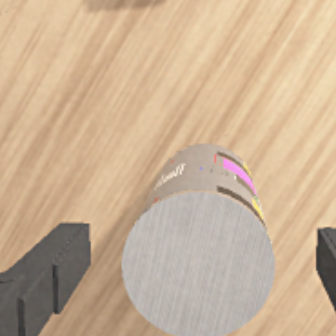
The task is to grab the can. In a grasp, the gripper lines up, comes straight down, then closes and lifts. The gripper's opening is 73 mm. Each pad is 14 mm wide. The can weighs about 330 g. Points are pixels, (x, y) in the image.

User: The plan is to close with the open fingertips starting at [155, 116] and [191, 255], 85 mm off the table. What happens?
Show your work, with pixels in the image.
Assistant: Way in: a finger hits the can at [202, 285].
Answer: A finger hits the can on the way in.
